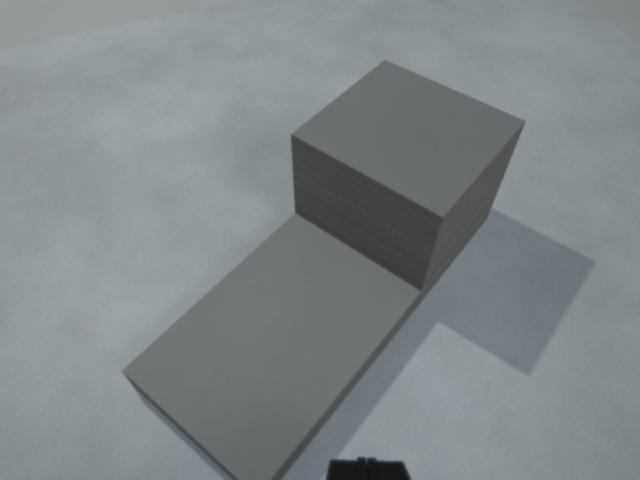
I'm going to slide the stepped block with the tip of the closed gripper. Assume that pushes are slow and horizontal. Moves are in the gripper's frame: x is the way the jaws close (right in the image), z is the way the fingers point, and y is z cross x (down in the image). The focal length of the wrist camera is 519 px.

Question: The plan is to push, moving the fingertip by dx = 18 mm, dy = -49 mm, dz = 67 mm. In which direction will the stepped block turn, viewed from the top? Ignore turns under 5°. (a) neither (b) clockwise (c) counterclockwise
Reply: c

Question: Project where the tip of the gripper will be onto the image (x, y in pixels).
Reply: (413, 206)

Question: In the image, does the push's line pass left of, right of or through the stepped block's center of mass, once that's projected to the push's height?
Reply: Right of it

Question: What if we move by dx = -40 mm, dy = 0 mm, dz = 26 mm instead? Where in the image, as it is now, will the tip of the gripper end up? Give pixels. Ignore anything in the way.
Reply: (215, 407)

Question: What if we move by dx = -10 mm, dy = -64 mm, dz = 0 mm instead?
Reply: (327, 199)
